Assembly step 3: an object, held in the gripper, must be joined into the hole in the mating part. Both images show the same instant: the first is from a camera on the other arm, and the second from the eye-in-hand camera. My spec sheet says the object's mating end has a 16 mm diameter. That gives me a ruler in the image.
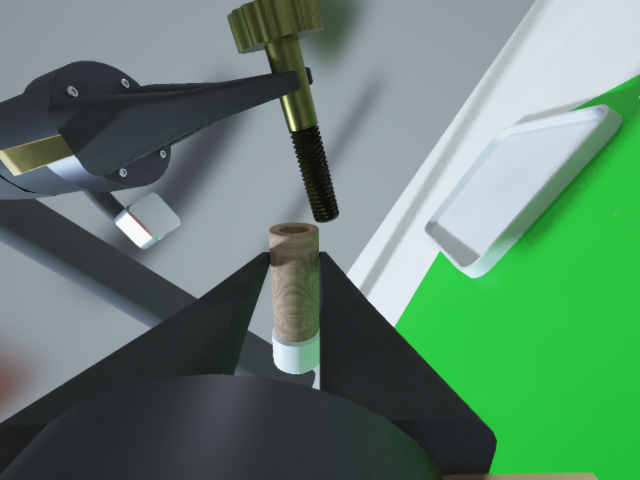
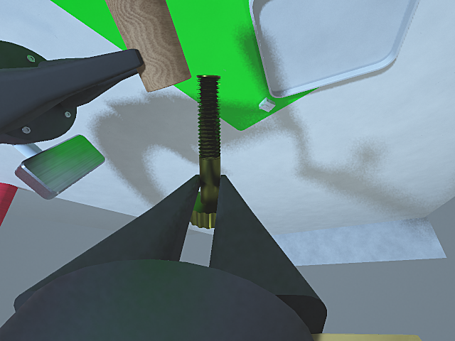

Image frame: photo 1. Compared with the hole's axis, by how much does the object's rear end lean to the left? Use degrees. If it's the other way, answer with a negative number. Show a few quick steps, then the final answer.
Leading end at x=326, y=216
50 mm back along its center line: x=304, y=130
If it were straight, that would be at x=327, y=126
The difference has a component of 23.5 px to the left
At about 1.91 px/mm, that's 23.5 / 1.91 = 12.3 mm
Its rear end leans asin(12.3 / 50) = 14° that way, so its leading end points to the right
=> 14

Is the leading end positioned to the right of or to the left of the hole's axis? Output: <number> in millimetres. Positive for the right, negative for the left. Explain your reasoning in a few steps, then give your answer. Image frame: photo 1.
Leading end at x=326, y=216, hole at x=293, y=228
Gap along the axis ≈ 2.5 mm
Pushed straight in, it lands at x=326, y=220
Its miss has a component of 33.0 px to the right
Scale that way ≈ 1.76 px/mm
Offset = 33.0 / 1.76 = 18.8 mm
=> 18.8

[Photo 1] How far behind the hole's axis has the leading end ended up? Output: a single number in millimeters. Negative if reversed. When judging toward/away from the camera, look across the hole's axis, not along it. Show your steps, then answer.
Photo 1: leading end at x=326, y=216, hole at x=293, y=228
Photo 2: leading end at x=208, y=75, hole at x=169, y=84
Let g be the gap along the axis, d the offset away from photo 1's camera, and s the offset to the right in photo 1
s ≈ 18.8 mm
In photo 1 it looks 6.5 mm out along the axis: 0.96 g + 0.26 d - 0.02 s = 6.5
In photo 2 it looks 24.4 mm across the axis (right is positive): 0.82 d + 0.57 s = 24.4
Solving: g = 2.6 mm, d = 16.7 mm
=> 16.7

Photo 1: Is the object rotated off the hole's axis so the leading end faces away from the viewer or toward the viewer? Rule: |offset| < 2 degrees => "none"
Away
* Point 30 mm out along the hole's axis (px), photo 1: x=292, y=171
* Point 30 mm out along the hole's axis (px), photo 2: x=188, y=132
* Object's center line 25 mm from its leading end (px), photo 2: x=209, y=117
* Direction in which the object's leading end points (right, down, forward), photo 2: [0.02, -0.93, -0.36]
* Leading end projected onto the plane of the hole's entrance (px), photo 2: x=207, y=71
